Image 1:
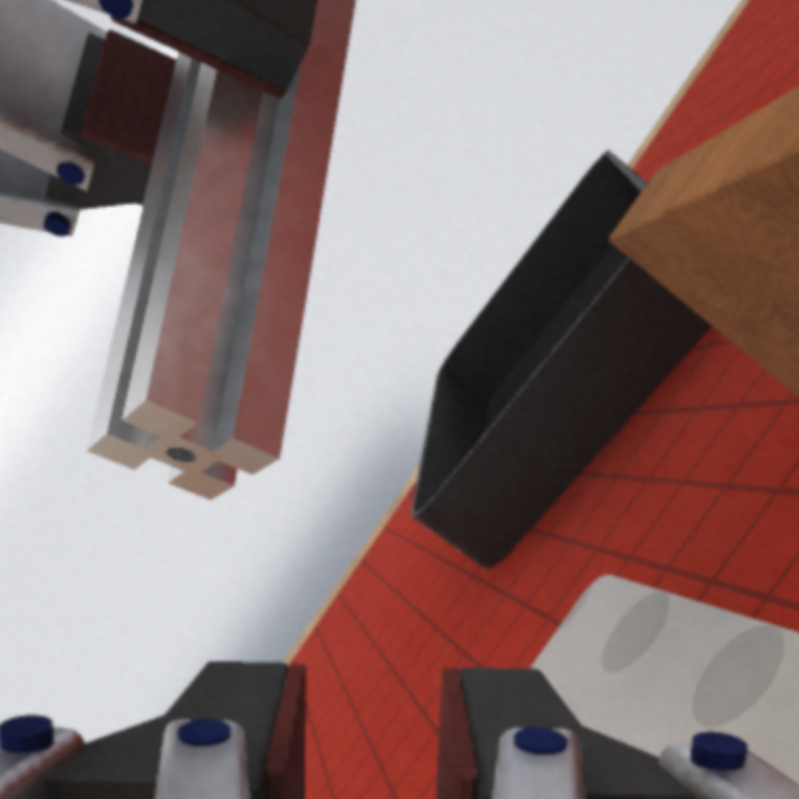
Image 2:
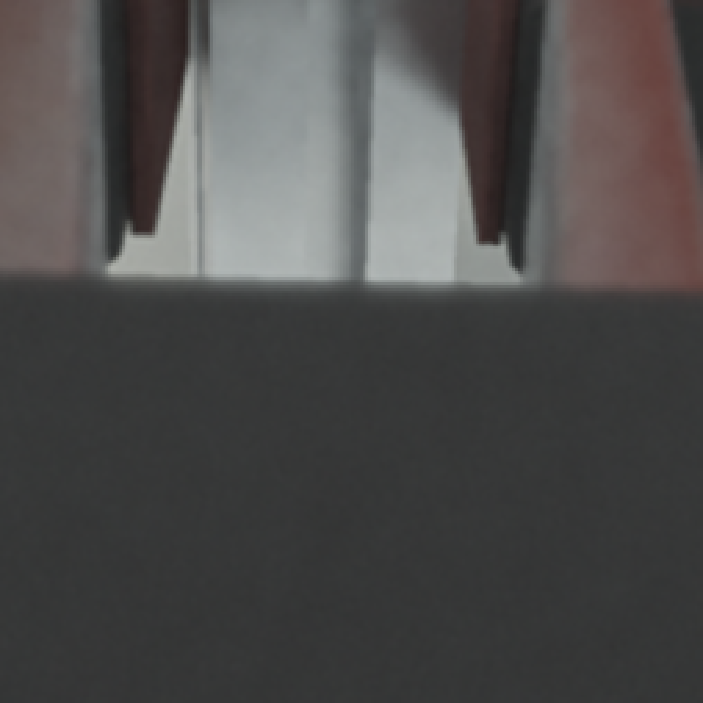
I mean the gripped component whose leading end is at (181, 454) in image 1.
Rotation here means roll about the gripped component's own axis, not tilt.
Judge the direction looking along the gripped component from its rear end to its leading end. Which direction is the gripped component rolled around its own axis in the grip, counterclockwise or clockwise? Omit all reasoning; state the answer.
counterclockwise
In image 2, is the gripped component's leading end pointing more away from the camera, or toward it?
away
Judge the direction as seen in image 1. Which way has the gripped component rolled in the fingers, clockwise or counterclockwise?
clockwise
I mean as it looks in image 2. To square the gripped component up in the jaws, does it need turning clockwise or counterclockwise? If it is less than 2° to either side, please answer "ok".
clockwise
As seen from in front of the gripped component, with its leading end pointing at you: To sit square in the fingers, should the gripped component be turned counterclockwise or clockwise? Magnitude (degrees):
12° counterclockwise
